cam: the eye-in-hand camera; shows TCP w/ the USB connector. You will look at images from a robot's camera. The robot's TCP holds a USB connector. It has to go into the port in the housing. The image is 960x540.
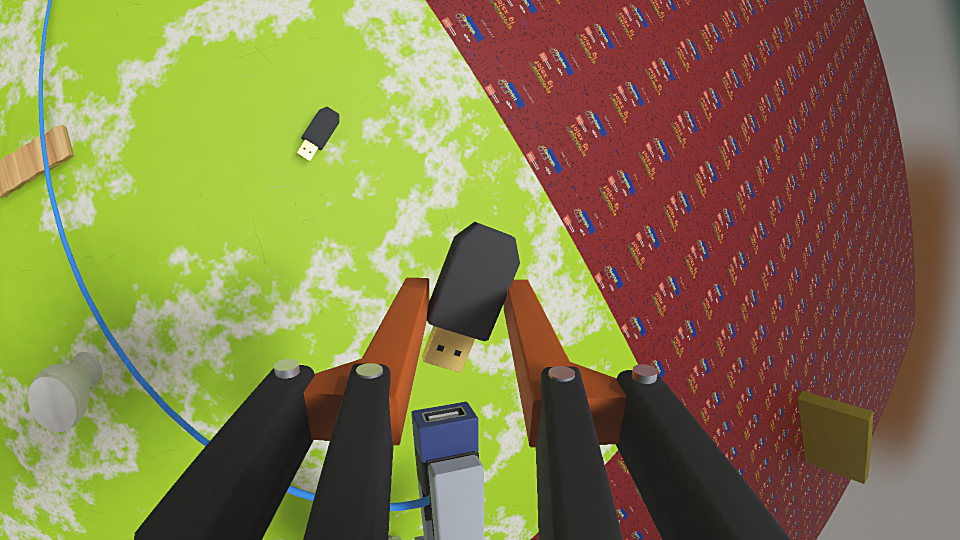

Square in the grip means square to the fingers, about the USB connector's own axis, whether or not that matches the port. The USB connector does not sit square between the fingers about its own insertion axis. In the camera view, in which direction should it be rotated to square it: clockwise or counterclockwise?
Clockwise
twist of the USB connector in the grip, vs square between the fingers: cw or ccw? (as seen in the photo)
ccw
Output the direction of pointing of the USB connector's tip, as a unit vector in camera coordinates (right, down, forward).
[-0.36, 0.92, 0.15]
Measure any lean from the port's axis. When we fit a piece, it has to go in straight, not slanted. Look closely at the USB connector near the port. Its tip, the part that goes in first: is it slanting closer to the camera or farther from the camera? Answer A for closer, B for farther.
A
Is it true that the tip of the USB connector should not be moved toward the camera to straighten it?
Yes
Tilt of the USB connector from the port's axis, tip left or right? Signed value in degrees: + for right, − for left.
-23
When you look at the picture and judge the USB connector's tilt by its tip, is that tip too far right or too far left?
The tip is too far left.
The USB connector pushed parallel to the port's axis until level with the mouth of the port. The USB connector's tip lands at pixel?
[443, 417]
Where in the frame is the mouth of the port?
[444, 414]
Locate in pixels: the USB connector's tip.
[441, 364]
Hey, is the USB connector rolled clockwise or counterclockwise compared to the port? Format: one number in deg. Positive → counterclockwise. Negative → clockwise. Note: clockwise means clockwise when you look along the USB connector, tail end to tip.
-8
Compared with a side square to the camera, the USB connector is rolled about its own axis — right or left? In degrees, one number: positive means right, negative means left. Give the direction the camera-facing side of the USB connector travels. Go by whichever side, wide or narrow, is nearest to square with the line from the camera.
16
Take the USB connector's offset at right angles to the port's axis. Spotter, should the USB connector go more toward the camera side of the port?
No
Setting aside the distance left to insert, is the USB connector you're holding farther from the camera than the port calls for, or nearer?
Nearer
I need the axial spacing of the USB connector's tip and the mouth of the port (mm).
18.3 mm
